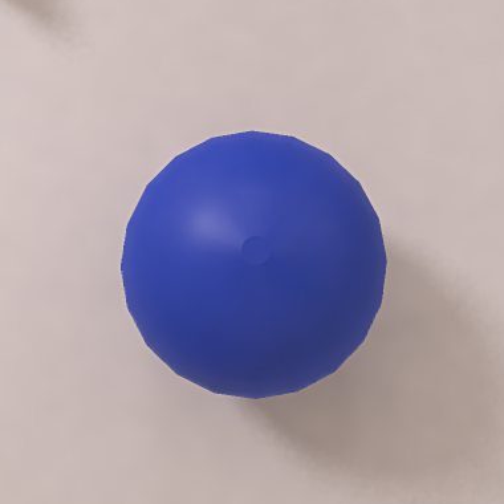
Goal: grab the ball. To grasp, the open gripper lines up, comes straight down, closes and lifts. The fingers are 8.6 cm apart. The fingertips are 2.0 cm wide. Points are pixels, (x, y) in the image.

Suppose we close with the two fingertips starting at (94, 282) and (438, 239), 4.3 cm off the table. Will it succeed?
Yes.
